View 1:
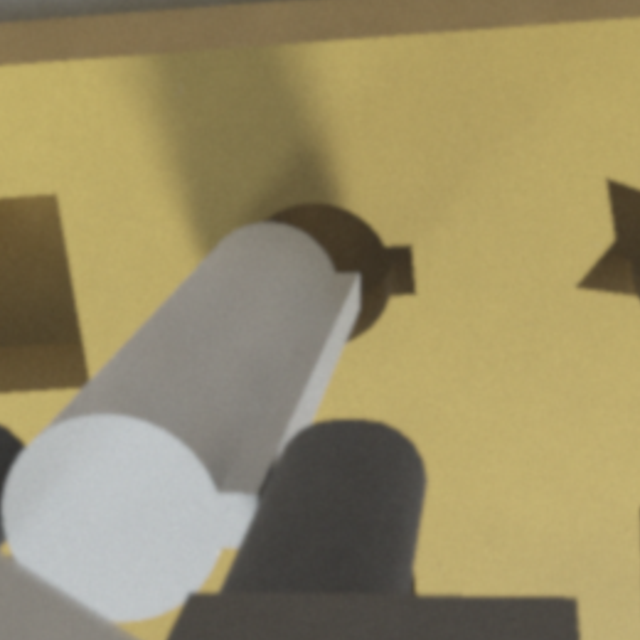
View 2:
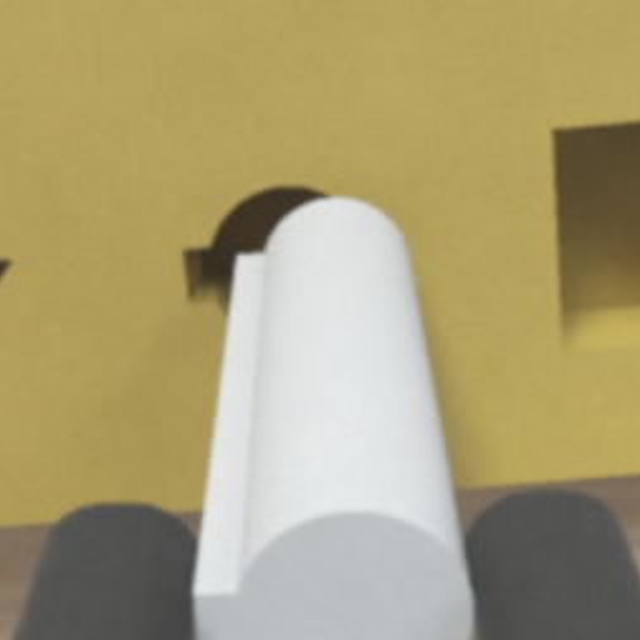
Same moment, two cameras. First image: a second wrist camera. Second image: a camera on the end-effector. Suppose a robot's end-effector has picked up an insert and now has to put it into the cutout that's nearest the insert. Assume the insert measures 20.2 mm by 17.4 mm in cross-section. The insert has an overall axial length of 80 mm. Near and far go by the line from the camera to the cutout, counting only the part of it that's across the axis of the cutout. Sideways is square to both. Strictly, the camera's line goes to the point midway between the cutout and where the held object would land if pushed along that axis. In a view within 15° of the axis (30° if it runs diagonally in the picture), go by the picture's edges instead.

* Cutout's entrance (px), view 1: [317, 276]
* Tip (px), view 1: [270, 289]
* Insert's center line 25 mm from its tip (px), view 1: [235, 340]
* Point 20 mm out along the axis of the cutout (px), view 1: [300, 329]
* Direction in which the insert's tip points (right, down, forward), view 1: [0.04, -0.28, 0.96]
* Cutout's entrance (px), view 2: [289, 267]
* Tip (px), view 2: [336, 270]
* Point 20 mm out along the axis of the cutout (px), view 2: [282, 307]
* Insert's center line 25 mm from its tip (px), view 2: [340, 347]
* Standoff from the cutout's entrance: 4 mm
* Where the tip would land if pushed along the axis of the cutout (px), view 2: [336, 263]
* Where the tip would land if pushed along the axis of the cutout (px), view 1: [274, 279]

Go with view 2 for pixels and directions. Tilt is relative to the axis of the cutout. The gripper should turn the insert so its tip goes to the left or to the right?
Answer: So the tip goes to the right.

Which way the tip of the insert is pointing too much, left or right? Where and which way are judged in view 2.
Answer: It points too much to the left.

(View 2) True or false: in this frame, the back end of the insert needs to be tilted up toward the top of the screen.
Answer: True

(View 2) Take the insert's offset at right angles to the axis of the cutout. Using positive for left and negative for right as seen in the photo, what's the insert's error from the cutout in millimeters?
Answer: -6 mm

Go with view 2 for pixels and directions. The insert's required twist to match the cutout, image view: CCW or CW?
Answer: CCW

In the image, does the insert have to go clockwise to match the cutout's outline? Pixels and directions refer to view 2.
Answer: No.

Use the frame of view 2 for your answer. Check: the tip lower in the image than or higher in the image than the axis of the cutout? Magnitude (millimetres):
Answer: Higher, 1 mm
